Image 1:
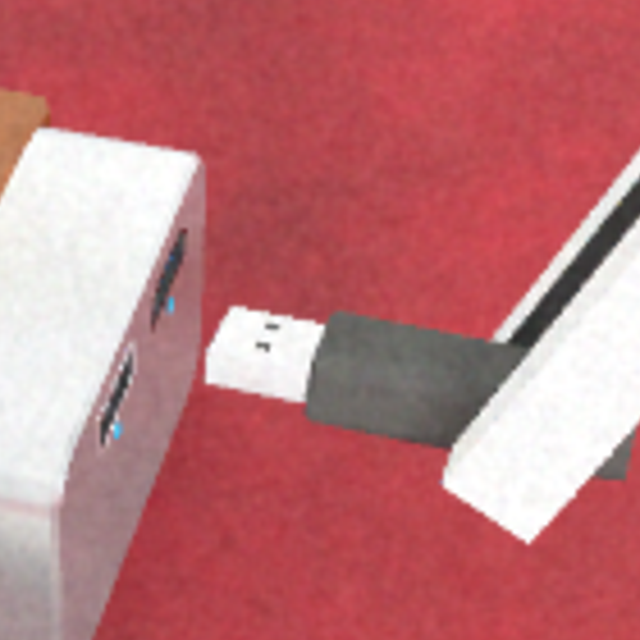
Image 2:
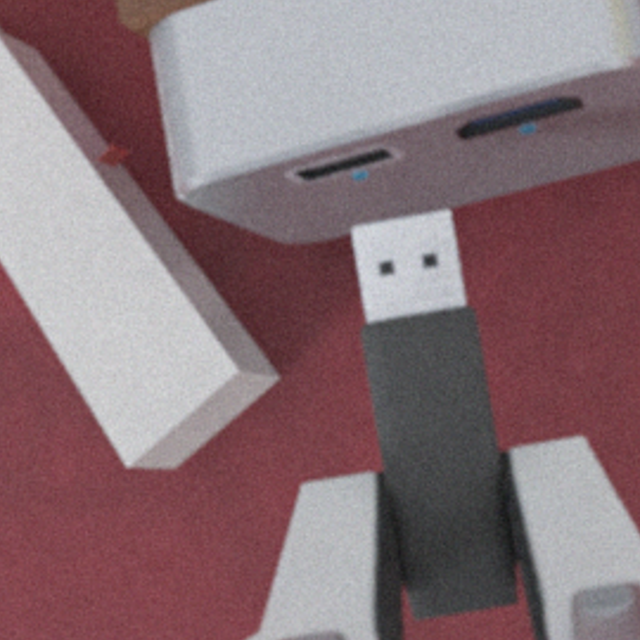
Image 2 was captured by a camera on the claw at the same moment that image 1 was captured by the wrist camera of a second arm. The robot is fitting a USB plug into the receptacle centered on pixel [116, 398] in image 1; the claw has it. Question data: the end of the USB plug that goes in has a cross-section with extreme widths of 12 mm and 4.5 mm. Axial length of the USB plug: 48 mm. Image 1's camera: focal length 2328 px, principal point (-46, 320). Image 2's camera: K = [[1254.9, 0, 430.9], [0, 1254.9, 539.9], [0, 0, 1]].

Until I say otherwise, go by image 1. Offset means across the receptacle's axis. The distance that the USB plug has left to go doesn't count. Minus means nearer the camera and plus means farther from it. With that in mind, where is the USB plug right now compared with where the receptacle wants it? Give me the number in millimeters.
+2.3 mm
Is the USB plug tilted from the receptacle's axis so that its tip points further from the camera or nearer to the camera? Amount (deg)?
0 degrees
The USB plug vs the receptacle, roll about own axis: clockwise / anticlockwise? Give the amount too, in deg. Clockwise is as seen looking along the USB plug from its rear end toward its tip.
Clockwise, 16 degrees
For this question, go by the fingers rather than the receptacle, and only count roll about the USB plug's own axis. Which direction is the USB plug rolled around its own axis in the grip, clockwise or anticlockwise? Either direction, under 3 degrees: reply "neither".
neither
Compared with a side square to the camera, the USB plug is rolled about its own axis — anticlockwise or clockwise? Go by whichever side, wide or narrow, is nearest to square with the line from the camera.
Anticlockwise
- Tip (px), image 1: (217, 344)
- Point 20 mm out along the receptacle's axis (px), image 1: (283, 433)
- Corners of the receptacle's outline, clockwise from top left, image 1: (131, 347), (131, 377), (100, 449), (100, 419)
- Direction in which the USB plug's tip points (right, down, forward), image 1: [-0.94, -0.19, 0.28]
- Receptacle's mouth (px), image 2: (344, 164)
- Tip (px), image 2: (401, 222)
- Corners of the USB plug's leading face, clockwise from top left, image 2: (351, 226), (450, 208), (451, 218), (355, 235)
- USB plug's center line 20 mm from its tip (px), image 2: (428, 384)
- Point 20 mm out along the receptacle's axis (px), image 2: (370, 320)
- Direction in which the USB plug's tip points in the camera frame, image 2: [-0.16, -0.99, 0.00]
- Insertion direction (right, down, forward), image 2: [-0.16, -0.99, 0.00]
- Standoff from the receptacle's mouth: 10.1 mm
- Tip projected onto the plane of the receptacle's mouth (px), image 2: (388, 140)
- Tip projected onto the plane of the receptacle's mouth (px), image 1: (134, 327)
